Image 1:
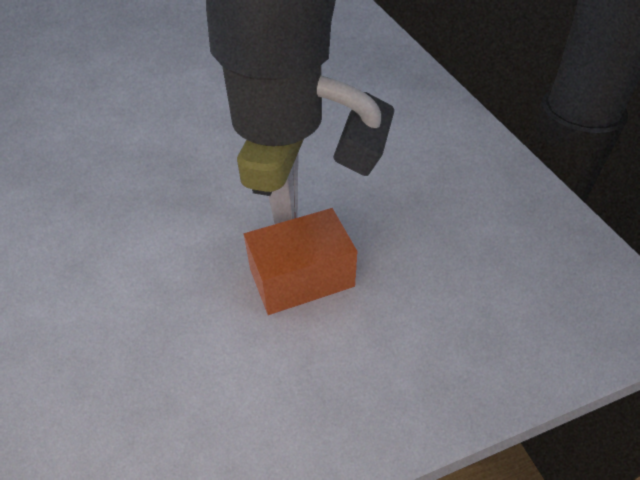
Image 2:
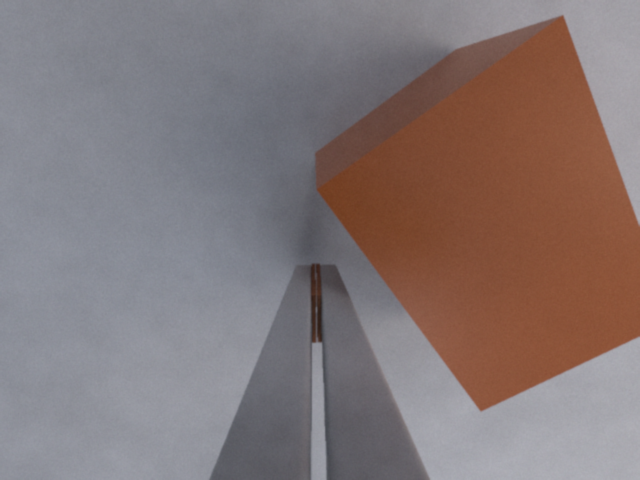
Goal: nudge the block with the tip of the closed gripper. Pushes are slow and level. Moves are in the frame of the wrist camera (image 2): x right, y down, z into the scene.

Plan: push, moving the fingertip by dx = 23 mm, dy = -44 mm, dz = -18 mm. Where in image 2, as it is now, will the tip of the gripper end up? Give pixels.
[397, 138]

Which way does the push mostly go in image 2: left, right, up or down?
up

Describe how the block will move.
It slides, and turns clockwise by about 35° (seen from above).
